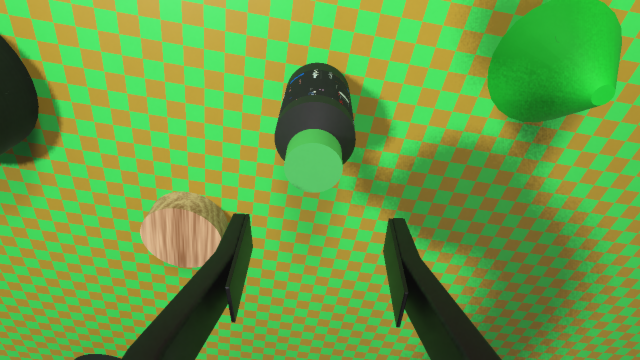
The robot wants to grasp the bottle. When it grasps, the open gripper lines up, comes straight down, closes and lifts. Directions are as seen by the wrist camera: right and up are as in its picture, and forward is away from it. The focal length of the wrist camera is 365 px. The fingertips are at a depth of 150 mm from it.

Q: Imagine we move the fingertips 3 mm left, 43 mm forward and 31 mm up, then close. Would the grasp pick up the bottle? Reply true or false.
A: true

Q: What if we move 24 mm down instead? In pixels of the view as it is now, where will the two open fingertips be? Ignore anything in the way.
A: (251, 288) and (385, 292)

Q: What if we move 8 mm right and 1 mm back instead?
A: (270, 231) and (405, 235)

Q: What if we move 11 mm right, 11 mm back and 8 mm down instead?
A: (276, 256) and (420, 260)

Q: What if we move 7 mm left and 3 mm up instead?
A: (234, 224) and (368, 228)

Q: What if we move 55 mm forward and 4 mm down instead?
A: (269, 225) and (368, 228)

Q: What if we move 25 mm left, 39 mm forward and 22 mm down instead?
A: (218, 262) and (324, 265)

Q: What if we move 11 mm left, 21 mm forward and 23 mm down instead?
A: (236, 273) and (354, 277)
